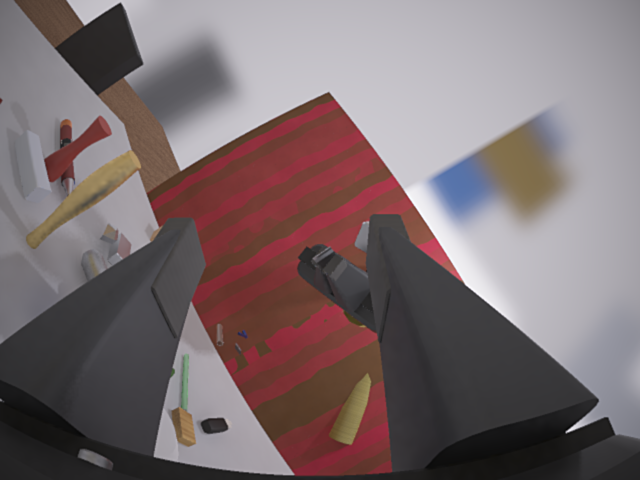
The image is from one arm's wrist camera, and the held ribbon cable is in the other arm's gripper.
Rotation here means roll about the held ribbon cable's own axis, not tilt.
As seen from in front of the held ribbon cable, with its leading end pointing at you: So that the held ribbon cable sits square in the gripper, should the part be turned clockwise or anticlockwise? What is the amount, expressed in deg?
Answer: 20 degrees anticlockwise
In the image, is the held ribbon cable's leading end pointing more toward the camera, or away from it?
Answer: toward
